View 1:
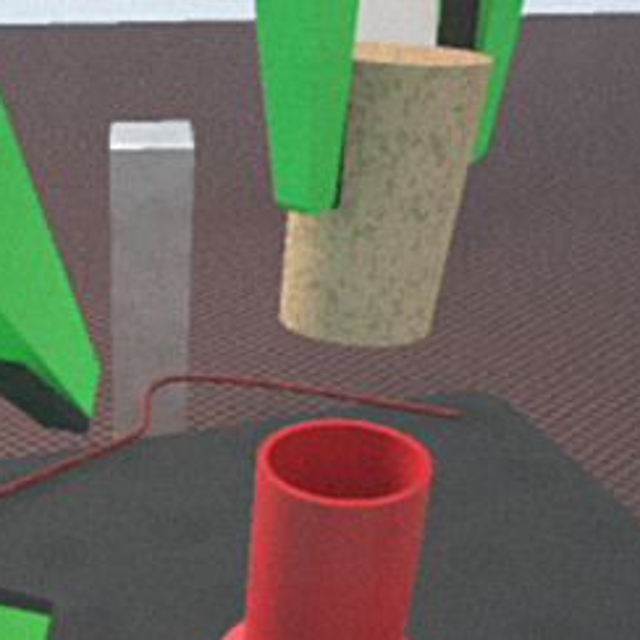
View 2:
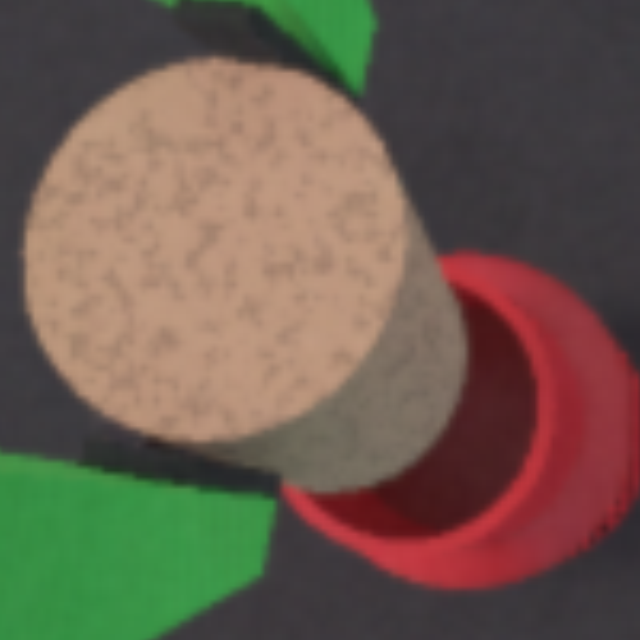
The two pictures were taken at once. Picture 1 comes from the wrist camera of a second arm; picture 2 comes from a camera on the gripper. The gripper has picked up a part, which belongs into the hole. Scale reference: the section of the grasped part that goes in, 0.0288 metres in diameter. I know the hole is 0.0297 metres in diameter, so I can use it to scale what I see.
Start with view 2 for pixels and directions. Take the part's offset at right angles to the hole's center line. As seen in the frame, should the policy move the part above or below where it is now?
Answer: Below

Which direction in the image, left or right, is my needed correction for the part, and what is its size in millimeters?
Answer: Right, 3.3 mm

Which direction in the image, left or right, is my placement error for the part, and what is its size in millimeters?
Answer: Left, 3.3 mm

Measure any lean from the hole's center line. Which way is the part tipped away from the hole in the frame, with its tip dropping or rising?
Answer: dropping

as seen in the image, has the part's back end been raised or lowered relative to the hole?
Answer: it's been raised.

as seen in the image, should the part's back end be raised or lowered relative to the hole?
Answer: it should be lowered.
